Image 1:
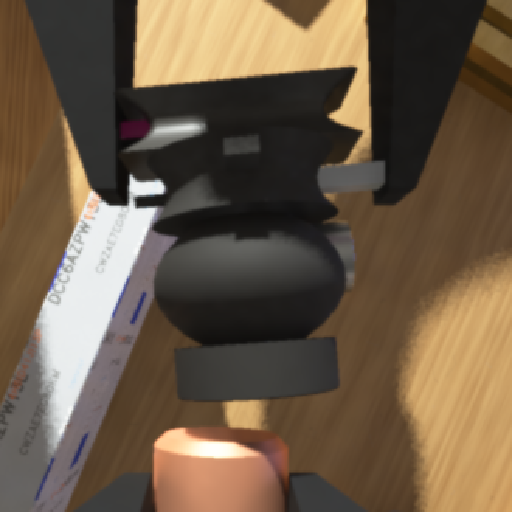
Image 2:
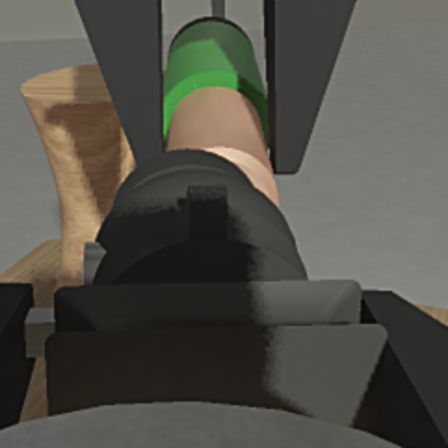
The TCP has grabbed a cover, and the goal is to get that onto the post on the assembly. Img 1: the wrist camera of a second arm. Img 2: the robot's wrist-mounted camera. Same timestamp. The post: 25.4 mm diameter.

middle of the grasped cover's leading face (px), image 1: [257, 391]
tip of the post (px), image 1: [221, 434]
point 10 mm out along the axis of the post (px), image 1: [221, 381]
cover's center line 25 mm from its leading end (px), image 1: [247, 261]
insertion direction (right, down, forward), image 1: [-0.01, 1.00, -0.05]
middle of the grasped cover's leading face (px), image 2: [186, 218]
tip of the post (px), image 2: [219, 206]
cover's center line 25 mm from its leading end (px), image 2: [196, 281]
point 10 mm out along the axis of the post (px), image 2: [220, 227]
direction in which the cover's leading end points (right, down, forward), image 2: [-0.05, -0.26, 0.96]
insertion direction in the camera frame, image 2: [0.04, -0.27, 0.96]
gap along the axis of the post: 8.2 mm
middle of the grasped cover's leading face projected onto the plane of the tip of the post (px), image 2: [187, 202]
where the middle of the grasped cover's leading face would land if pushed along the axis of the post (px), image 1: [257, 435]
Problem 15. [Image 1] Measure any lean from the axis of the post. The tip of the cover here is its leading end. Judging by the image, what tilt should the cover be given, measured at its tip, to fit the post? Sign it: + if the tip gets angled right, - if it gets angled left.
-5°
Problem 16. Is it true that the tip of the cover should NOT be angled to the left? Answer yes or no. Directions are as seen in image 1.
no
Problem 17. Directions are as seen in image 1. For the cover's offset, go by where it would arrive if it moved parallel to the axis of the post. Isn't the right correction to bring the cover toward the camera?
No
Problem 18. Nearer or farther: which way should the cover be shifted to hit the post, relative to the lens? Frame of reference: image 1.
Farther
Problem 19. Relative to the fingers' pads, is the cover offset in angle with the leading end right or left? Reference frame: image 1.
right
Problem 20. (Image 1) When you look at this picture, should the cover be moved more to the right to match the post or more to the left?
left
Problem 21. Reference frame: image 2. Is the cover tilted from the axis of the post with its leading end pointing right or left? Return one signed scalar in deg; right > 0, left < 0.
-5
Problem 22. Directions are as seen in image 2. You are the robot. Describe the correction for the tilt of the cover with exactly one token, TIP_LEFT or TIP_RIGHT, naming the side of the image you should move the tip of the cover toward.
TIP_RIGHT
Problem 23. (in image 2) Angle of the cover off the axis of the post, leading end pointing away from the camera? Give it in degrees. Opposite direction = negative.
+1
